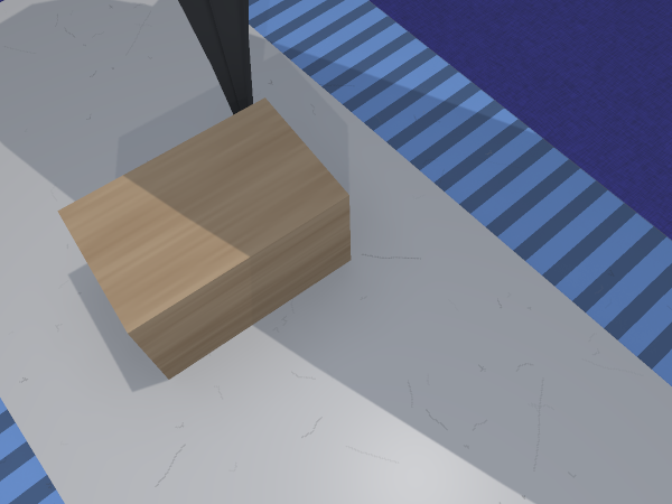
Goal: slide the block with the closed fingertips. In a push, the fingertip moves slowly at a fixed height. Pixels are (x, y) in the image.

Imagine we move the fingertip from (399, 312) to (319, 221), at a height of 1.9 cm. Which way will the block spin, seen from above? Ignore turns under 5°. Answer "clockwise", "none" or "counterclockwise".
counterclockwise
